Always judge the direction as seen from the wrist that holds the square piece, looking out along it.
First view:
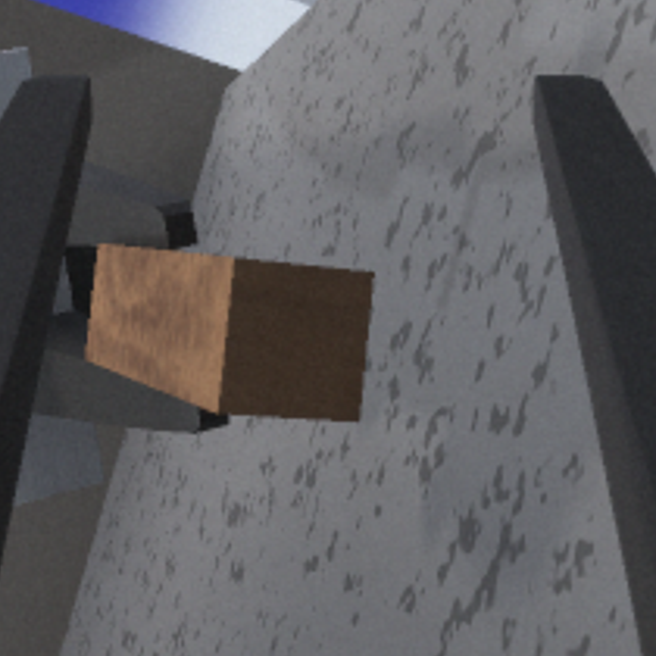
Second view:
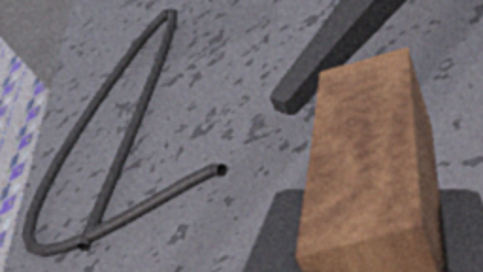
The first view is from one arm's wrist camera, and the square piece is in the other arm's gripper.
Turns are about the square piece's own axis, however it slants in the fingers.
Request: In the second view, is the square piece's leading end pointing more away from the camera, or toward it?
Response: Away
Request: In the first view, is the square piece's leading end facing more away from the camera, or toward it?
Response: Toward
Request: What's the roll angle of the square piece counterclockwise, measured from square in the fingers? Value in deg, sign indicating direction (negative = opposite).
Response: 17.1
